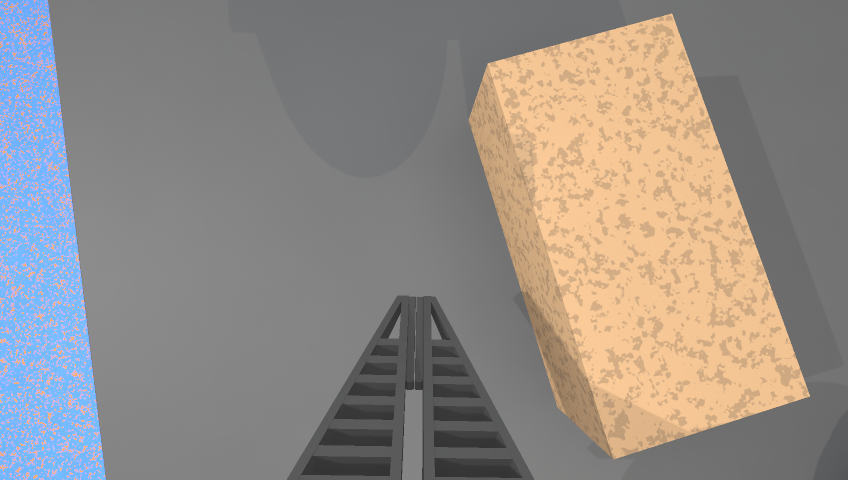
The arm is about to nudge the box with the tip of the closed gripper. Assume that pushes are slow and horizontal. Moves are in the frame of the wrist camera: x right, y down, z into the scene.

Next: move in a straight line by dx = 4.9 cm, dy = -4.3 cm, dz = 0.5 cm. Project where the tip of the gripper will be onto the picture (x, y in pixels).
(562, 171)

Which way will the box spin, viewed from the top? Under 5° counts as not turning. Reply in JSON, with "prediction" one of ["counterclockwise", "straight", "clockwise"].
{"prediction": "clockwise"}

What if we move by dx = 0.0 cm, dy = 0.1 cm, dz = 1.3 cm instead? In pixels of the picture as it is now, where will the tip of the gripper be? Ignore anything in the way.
(416, 299)

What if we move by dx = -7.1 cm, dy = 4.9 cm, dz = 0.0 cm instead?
(198, 451)
